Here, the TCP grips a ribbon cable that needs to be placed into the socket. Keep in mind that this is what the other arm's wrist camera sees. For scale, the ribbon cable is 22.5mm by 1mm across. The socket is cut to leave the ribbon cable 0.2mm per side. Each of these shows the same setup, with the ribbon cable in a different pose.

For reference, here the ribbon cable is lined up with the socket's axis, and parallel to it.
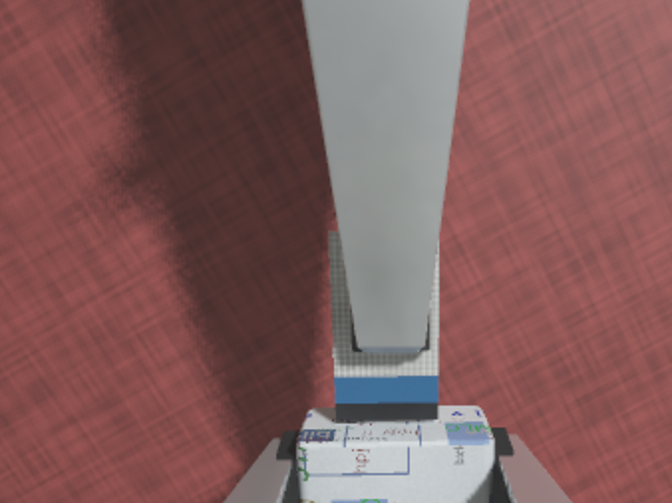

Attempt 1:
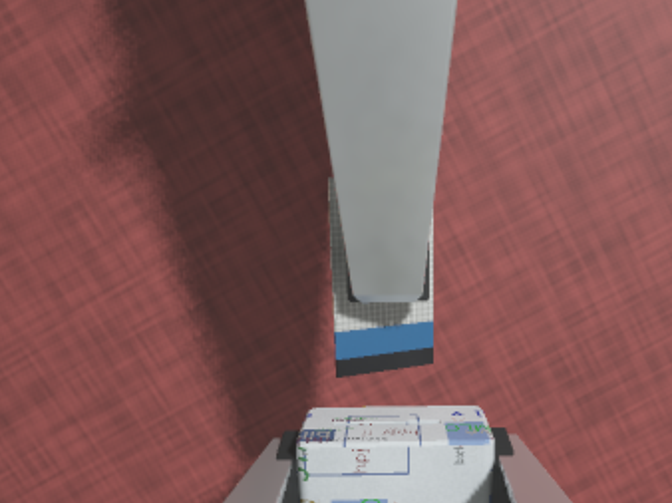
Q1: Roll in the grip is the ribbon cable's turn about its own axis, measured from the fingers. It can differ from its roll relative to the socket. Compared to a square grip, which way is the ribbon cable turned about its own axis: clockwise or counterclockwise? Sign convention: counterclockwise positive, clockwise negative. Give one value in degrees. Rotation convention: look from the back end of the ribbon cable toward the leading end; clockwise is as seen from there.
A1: 24

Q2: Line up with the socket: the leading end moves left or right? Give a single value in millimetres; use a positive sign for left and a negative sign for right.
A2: 0

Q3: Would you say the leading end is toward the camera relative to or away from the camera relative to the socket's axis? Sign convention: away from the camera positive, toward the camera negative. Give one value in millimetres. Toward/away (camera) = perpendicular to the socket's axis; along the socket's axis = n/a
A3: 2

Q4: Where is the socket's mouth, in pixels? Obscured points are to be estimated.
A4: (387, 423)

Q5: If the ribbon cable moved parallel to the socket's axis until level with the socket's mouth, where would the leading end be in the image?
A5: (386, 419)

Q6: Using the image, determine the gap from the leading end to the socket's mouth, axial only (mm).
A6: 12 mm

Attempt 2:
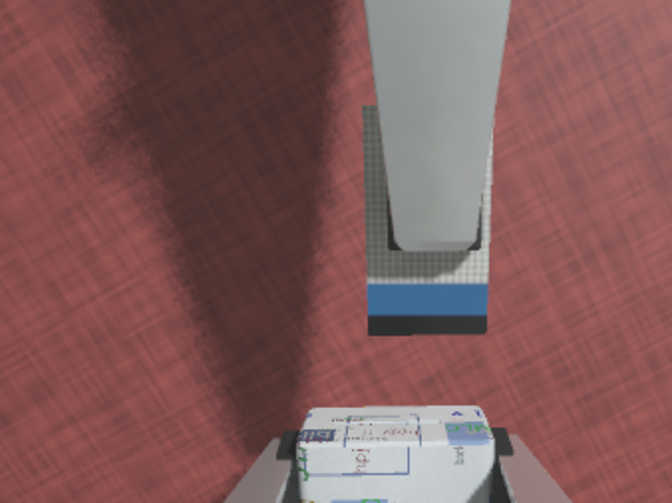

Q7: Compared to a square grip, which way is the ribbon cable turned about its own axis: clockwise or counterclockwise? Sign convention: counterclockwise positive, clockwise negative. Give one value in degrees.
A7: 0

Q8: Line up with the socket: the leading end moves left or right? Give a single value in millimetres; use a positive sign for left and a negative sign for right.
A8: 8

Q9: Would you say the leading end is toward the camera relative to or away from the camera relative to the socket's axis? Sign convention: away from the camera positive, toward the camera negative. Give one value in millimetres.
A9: -13

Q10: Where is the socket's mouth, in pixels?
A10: (387, 423)

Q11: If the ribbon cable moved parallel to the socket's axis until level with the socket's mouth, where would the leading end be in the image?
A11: (427, 446)

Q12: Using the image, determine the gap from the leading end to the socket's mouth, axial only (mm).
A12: 23 mm

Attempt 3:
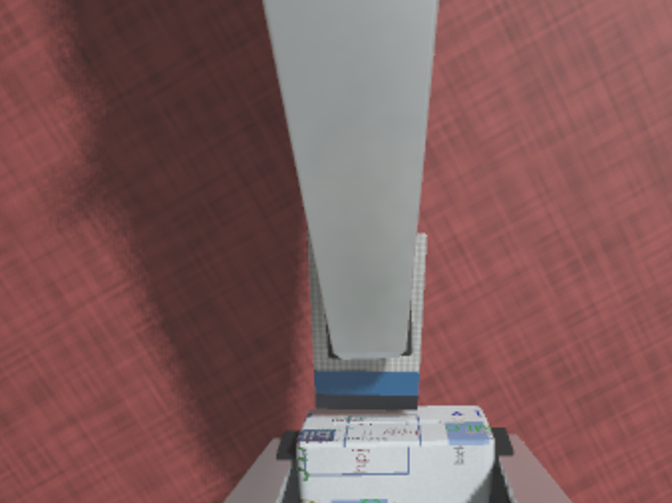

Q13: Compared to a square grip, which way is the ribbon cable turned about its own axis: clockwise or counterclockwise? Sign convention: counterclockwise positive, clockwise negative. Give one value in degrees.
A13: 0

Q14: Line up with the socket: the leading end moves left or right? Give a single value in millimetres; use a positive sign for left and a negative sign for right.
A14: -4

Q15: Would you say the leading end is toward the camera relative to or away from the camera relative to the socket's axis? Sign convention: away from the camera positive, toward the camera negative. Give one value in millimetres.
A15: 2

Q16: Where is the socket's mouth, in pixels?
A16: (387, 423)

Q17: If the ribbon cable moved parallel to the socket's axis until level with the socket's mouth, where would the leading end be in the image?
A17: (367, 420)

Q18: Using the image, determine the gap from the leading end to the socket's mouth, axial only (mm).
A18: 3 mm
